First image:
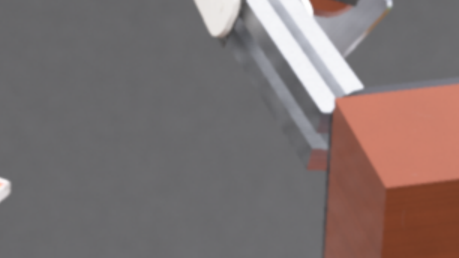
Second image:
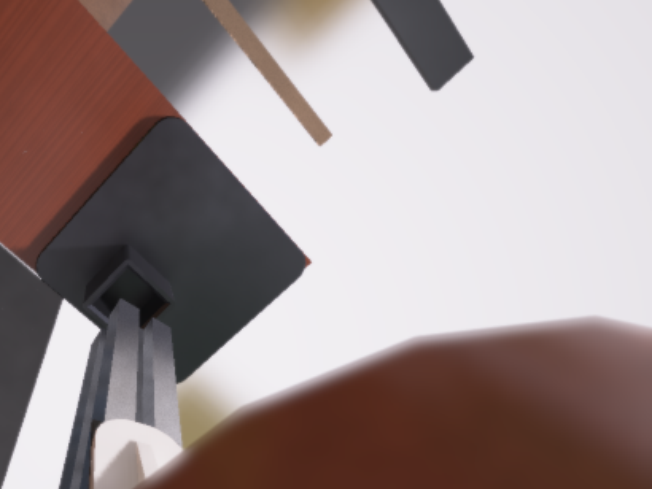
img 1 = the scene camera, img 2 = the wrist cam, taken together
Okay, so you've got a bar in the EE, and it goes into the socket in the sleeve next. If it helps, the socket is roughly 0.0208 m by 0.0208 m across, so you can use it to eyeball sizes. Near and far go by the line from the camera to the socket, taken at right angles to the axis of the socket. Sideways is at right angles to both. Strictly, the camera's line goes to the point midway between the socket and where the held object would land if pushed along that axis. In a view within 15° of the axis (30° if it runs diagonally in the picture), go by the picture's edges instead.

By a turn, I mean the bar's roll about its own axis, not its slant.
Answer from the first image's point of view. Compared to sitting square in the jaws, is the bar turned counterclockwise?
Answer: Yes
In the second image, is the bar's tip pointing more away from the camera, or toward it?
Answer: Away
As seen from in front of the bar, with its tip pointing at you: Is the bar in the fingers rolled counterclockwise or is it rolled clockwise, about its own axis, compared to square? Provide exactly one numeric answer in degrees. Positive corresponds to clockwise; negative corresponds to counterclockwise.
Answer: -11
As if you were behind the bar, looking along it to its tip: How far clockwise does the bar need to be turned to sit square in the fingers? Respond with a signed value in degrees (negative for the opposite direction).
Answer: -11
